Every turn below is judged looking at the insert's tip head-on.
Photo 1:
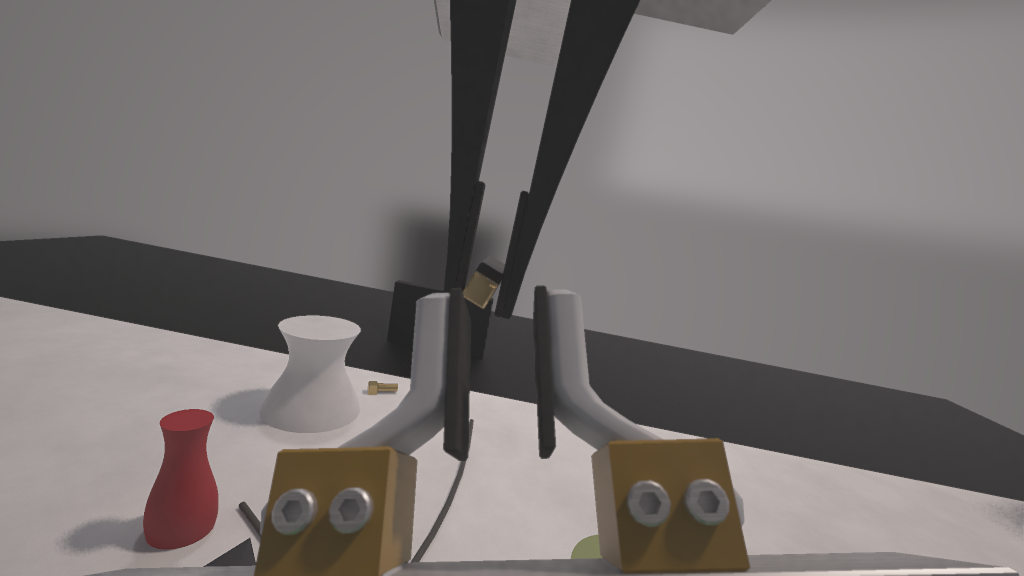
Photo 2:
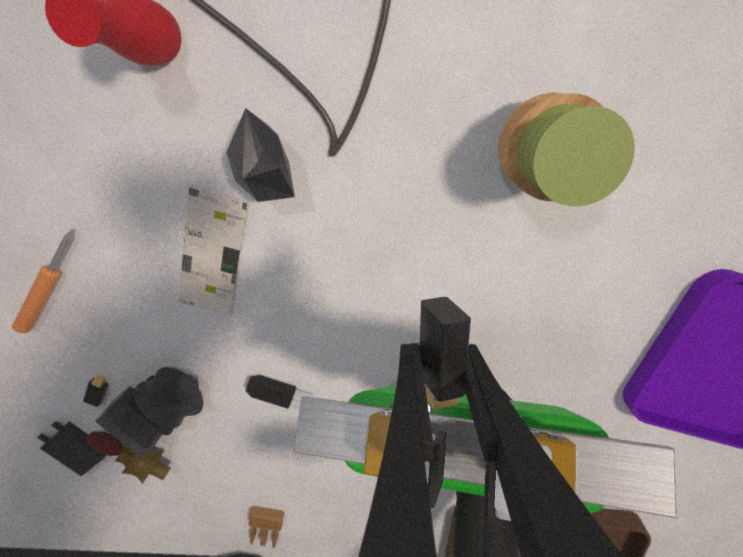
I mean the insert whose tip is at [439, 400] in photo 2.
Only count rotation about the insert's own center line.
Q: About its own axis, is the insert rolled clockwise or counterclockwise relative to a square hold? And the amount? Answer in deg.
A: clockwise, 19 degrees
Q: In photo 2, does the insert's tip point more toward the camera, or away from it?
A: away
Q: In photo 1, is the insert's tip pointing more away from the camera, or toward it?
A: toward
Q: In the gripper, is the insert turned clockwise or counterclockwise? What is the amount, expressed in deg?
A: clockwise, 19 degrees
